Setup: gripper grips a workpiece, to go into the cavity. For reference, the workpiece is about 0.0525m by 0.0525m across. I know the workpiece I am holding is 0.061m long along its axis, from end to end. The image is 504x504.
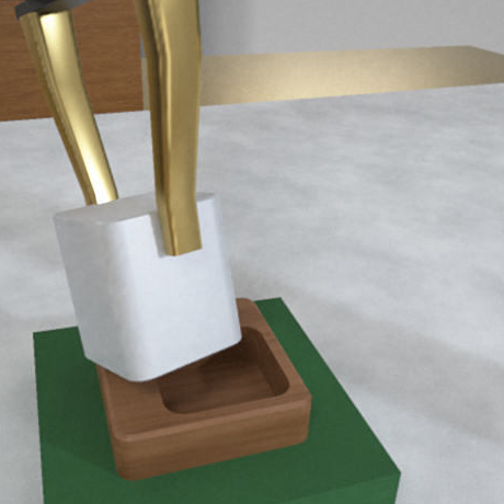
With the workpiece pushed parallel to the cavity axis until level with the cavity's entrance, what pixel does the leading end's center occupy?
(164, 365)
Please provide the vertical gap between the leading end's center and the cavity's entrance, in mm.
9.2
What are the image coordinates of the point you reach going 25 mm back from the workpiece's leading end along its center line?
(152, 291)
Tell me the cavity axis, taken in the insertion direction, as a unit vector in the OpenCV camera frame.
[-0.06, 0.87, 0.50]
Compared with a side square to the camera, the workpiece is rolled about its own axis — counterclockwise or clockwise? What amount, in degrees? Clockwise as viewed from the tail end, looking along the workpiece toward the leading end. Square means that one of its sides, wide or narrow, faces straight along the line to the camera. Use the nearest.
26 degrees counterclockwise
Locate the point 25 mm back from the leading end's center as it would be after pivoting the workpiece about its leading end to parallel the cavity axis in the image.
(161, 296)
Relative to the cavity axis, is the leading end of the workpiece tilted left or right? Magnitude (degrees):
9 degrees right
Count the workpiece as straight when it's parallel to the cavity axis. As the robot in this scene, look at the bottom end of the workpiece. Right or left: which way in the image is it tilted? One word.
right
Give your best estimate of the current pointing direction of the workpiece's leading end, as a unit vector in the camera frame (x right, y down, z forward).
[0.13, 0.95, 0.28]
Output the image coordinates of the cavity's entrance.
(216, 365)
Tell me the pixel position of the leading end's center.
(163, 347)
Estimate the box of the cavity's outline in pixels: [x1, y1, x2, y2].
[143, 324, 295, 417]
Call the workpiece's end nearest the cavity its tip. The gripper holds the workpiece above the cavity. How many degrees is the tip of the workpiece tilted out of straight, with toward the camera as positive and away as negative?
+15°
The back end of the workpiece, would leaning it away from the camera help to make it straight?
No
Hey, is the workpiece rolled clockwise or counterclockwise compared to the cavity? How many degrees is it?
21 degrees counterclockwise
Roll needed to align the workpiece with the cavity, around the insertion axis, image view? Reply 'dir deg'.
cw 21
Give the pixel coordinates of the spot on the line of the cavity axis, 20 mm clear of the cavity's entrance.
(216, 327)
